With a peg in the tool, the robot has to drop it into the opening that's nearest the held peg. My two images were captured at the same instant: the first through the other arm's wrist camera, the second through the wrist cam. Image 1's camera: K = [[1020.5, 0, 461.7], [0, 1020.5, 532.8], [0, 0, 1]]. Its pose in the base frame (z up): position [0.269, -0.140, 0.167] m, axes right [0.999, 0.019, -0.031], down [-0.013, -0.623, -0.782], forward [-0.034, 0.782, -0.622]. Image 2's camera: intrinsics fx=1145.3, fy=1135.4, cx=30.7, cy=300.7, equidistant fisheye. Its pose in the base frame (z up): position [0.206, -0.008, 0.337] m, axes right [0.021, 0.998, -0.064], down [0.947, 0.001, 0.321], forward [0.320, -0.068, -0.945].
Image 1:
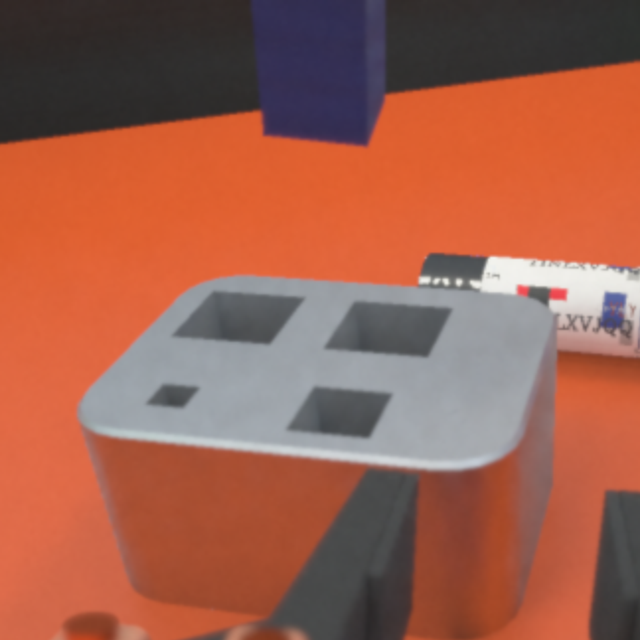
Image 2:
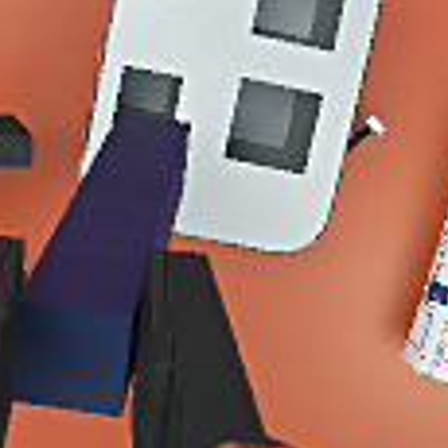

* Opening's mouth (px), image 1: [340, 411]
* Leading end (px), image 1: [326, 117]
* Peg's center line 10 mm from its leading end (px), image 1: [322, 40]
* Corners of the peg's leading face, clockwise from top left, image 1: [287, 90], [384, 101], [367, 147], [263, 135]
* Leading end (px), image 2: [151, 152]
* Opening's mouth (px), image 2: [147, 100]
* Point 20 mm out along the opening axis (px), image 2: [150, 114]
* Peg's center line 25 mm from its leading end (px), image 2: [135, 193]
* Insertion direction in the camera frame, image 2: [0.06, -0.32, 0.95]
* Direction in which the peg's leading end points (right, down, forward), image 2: [0.21, -0.40, 0.89]
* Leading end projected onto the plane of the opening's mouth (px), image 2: [143, 113]
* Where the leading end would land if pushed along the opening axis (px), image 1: [358, 413]

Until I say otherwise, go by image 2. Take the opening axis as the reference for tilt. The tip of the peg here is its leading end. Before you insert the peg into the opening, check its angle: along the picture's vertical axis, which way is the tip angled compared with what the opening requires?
Up

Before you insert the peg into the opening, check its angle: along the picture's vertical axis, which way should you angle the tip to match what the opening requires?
Down

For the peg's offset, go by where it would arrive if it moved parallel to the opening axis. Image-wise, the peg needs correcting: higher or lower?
Higher

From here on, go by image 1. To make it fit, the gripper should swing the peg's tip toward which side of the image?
Right

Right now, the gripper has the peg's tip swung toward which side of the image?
Left
